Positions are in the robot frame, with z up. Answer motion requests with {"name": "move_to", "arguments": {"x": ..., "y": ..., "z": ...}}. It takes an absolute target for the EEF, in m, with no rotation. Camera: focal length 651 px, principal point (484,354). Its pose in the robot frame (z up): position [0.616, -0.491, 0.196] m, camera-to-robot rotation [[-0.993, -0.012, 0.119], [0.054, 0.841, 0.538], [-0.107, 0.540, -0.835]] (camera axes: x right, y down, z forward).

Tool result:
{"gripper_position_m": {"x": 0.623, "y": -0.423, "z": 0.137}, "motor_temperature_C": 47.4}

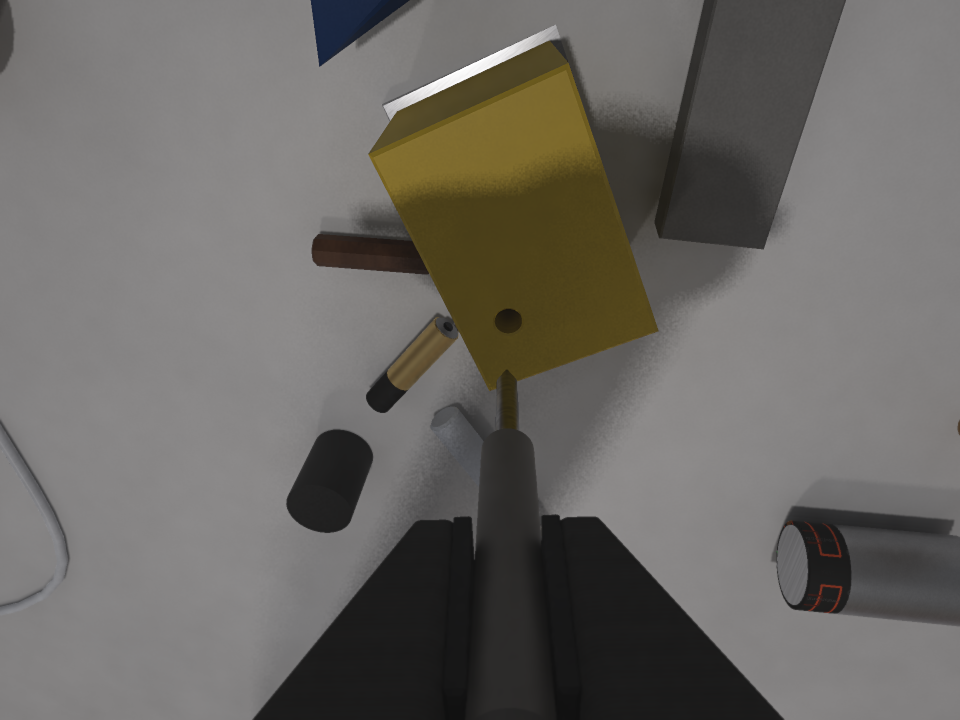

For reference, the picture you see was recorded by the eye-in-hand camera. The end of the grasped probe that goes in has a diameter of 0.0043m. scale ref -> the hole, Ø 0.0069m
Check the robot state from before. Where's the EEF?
{"x": 0.623, "y": -0.423, "z": 0.137}
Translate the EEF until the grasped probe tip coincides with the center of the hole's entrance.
{"name": "move_to", "arguments": {"x": 0.625, "y": -0.421, "z": 0.112}}
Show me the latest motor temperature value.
47.4 C
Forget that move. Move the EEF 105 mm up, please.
{"name": "move_to", "arguments": {"x": 0.623, "y": -0.423, "z": 0.242}}
